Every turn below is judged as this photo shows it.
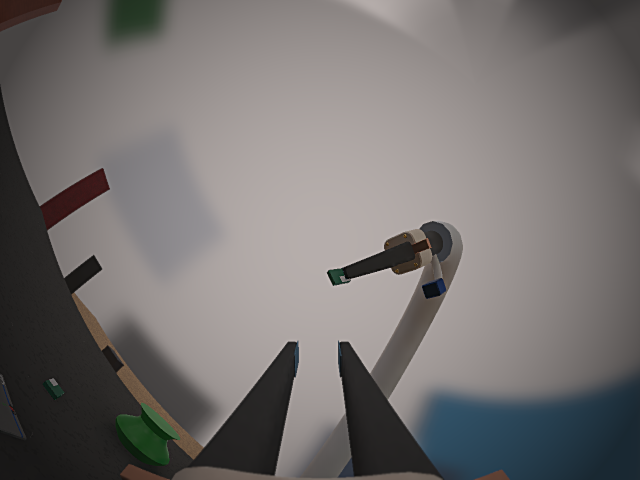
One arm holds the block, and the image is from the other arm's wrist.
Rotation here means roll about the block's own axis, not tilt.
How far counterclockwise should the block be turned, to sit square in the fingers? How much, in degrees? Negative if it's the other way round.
-20
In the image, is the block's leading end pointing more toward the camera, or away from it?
toward
